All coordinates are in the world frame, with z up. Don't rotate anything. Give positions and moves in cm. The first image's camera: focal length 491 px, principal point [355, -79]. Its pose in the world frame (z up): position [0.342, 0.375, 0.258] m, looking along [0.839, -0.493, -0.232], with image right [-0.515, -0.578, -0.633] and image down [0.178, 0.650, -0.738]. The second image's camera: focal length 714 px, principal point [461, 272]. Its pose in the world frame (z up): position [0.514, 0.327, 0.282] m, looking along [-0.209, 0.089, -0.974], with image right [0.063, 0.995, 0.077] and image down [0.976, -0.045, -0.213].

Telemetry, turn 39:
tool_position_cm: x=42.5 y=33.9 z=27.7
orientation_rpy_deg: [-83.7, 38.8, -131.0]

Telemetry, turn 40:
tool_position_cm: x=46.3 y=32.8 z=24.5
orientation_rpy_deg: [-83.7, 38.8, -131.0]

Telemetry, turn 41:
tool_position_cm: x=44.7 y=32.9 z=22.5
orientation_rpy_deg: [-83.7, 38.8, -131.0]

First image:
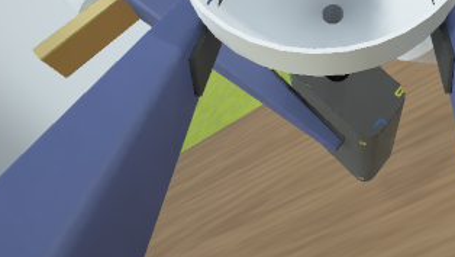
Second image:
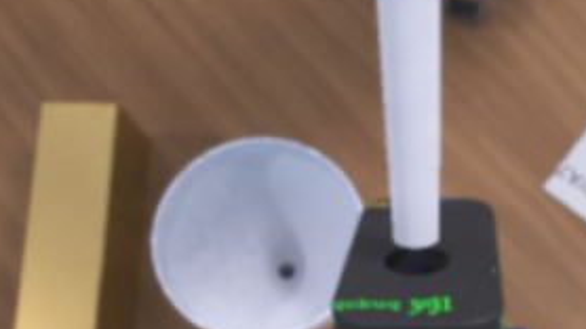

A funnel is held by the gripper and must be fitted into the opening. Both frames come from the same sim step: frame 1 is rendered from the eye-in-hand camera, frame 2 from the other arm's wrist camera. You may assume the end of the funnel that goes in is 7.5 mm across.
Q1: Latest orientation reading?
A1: [-83.7, 38.8, -131.0]

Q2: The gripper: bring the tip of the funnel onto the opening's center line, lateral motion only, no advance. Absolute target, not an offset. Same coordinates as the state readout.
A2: x=44.7 y=32.9 z=22.5

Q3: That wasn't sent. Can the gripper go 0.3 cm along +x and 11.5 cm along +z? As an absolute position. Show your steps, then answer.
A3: Now at x=44.7 y=32.9 z=22.5
Move by x=0.3 y=0.0 z=11.5
x: 44.7 + 0.3 = 45.0
y: 32.9 + 0.0 = 32.9
z: 22.5 + 11.5 = 34.0
Answer: x=45.0 y=32.9 z=34.0

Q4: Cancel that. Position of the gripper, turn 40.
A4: x=46.3 y=32.8 z=24.5

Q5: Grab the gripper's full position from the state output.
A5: x=44.7 y=32.9 z=22.5
